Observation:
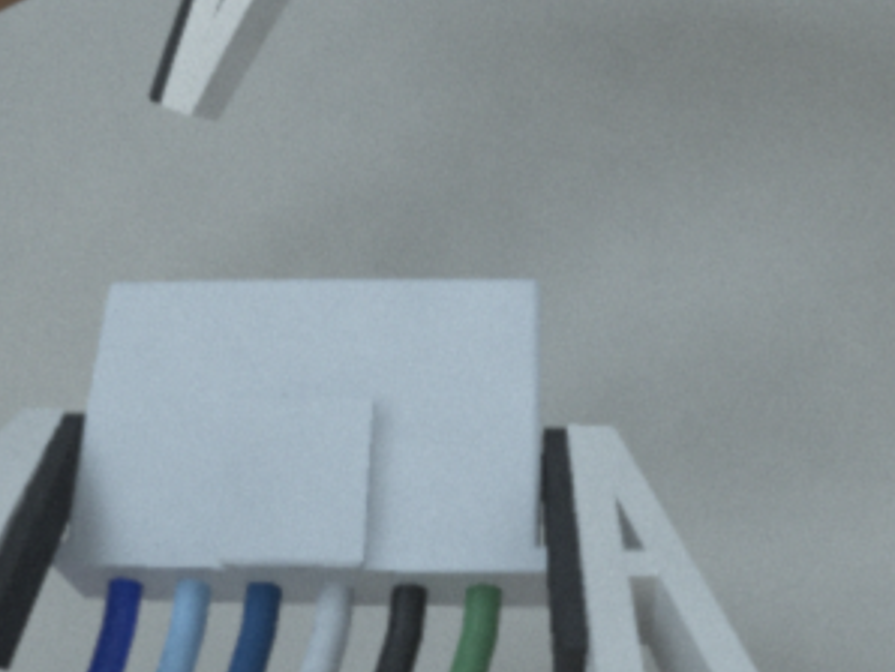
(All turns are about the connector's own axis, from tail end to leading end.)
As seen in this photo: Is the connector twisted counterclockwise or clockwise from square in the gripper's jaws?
Counterclockwise
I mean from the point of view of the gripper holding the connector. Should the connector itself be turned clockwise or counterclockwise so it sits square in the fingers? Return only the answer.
Clockwise
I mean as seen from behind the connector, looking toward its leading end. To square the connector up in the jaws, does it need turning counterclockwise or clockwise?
Clockwise
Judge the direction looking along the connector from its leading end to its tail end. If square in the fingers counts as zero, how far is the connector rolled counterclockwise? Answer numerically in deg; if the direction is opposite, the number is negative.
-4
